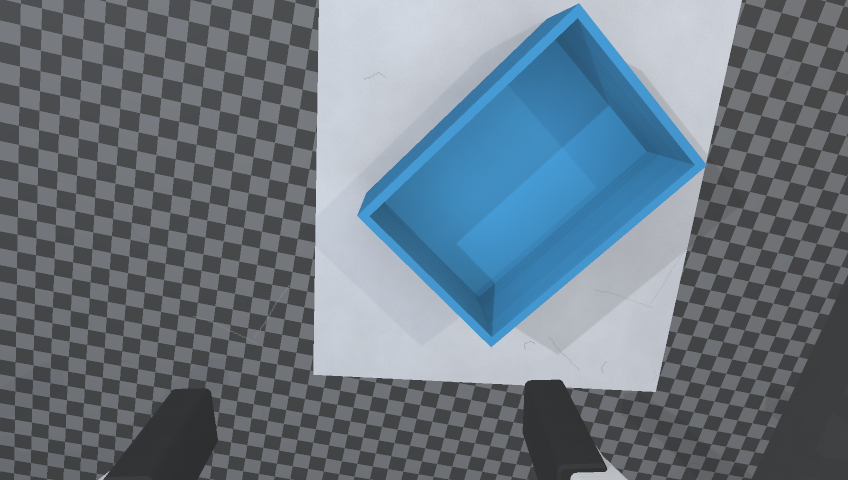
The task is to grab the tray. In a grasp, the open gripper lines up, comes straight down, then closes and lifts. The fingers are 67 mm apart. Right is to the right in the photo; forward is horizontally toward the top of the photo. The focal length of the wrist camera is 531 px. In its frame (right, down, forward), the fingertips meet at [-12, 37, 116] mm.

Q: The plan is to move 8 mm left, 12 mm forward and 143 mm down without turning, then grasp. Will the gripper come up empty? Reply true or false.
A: false
